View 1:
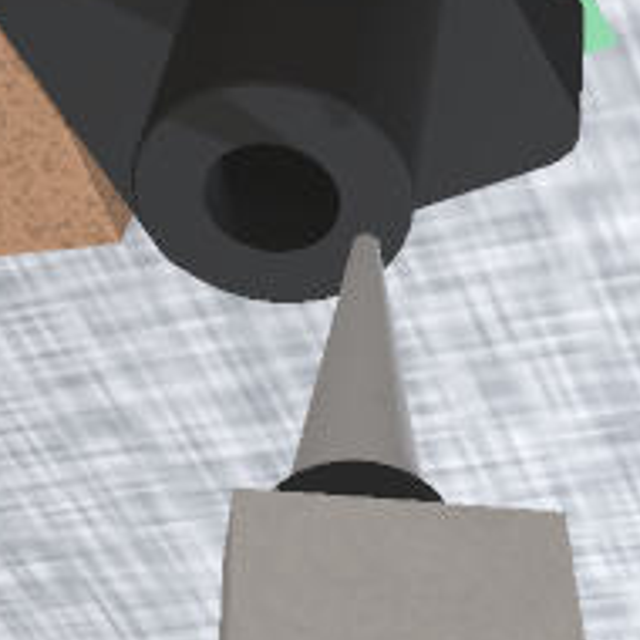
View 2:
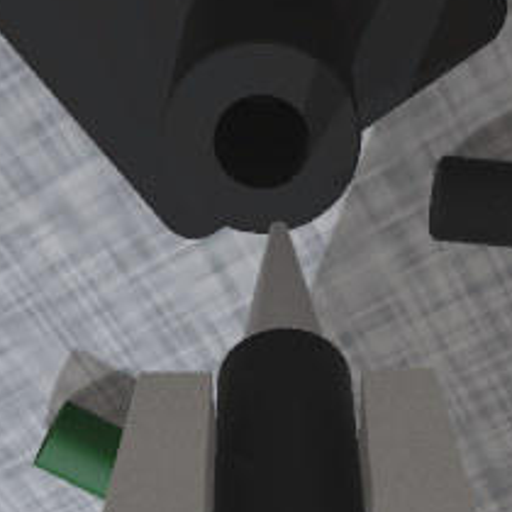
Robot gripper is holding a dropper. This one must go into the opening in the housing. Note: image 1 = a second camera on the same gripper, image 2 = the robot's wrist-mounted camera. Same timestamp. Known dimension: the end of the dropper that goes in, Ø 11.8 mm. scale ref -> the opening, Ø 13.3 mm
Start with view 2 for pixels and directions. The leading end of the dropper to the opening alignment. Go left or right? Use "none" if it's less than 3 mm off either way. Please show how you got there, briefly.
Leading end at (278, 228), opening at (261, 142)
Gap along the axis ≈ 6.5 mm
Pushed straight in, it lands at (278, 208)
Its miss has a component of 17.3 px right
Scale that way ≈ 7.19 px/mm
Offset = 17.3 / 7.19 = 2.4 mm
=> none
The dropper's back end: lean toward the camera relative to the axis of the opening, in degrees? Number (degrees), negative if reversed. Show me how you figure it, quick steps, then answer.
If it were straight, the dropper would be seen about 25° from end-on
It's seen about 30° from end-on
Its back end leans 30 - 25 = 5° away from the camera, so its leading end points toward the camera
=> -5
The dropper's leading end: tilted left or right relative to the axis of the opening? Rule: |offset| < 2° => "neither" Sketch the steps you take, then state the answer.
Leading end at (278, 228)
50 mm back along its center line: (287, 474)
If it were straight, that would be at (279, 442)
The difference has a component of 8.4 px right
At about 9.57 px/mm, that's 8.4 / 9.57 = 0.9 mm
Its back end leans asin(0.9 / 50) = 1° that way, so its leading end points left
=> neither
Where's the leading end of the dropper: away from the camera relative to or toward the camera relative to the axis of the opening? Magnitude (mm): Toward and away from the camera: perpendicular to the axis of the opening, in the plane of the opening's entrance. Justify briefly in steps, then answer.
View 2: leading end at (278, 228), opening at (261, 142)
View 1: leading end at (365, 243), opening at (271, 198)
Let g be the gap along the axis, d the offset away from view 2's camera, and s the offset to the right in view 2
s ≈ 2.4 mm
In view 2 it looks 11.2 mm out along the axis: 0.37 g + 0.93 d - 0.02 s = 11.2
In view 1 it looks 2.0 mm out along the axis: 0.65 g - 0.03 d - 0.76 s = 2.0
Solving: g = 6.3 mm, d = 9.6 mm
=> away, 9.6 mm
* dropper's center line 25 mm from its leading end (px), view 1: (357, 442)
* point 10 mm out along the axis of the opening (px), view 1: (254, 268)
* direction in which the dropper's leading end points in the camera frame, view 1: [0.00, -0.57, 0.82]
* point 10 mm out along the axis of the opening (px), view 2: (261, 172)
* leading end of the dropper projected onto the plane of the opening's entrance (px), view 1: (373, 199)
